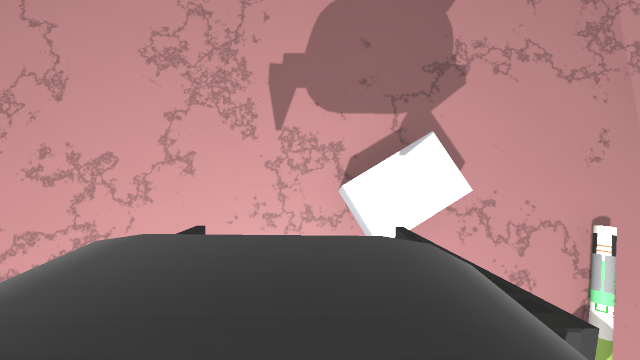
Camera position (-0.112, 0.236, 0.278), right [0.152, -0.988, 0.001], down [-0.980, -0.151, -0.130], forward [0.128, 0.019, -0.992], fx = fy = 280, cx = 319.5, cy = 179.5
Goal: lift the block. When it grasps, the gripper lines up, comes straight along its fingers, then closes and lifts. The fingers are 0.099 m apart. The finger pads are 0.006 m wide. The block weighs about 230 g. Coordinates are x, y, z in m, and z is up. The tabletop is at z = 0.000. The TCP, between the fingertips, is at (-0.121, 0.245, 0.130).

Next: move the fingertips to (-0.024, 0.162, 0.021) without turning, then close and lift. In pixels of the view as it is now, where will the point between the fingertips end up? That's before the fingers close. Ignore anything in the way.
(410, 136)

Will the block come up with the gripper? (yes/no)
no

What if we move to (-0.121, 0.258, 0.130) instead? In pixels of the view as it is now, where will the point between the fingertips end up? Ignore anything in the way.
(274, 228)

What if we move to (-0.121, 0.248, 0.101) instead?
(298, 228)

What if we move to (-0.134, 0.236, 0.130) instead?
(313, 259)

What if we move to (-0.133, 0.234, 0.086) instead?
(318, 249)
